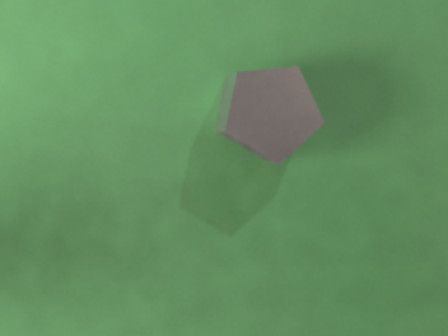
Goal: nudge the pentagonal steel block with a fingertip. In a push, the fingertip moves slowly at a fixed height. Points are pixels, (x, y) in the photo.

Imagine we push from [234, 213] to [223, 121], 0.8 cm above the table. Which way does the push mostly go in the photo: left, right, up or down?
up

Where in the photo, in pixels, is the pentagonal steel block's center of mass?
[264, 111]

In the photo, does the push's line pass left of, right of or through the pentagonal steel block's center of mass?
Left of it

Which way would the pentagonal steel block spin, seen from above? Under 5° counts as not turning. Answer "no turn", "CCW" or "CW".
CW
